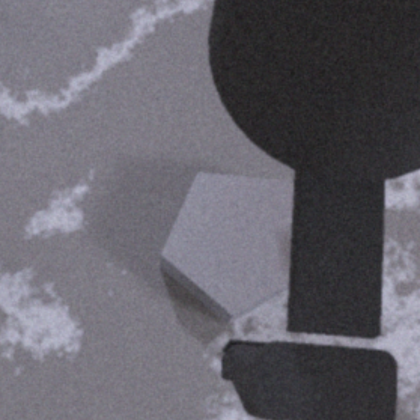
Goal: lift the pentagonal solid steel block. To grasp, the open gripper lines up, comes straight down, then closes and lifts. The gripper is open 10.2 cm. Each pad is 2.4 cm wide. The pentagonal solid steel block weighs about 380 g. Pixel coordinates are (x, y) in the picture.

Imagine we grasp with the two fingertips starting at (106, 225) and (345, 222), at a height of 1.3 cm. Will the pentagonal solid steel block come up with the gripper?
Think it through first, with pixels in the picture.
Way in: clear.
The fingers overlap it by 0.6 cm from their tips.
Width at the pads: 5.9 cm
Once gripped, the pads press on it about 20° from head-on.
Weight: about 380 g
Center of mass: (236, 244), 0.7 cm horizontally from the middle of where it's gripped
The pads can hold that.
Answer: Yes
